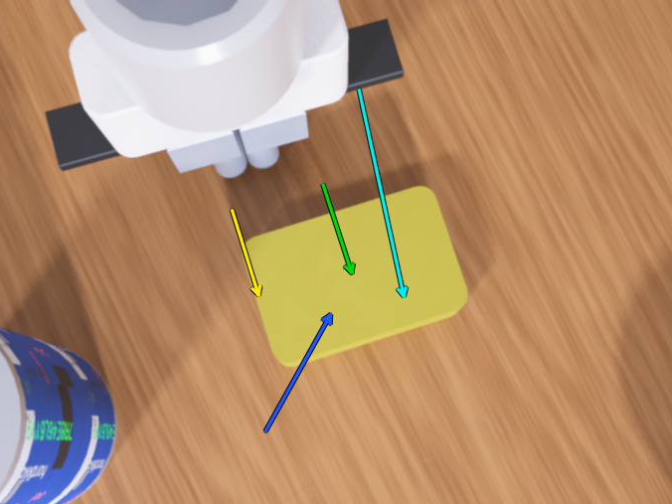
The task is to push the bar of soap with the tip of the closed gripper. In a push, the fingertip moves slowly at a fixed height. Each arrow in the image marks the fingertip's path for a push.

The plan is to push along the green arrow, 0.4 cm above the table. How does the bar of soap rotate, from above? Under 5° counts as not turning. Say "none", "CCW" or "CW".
none
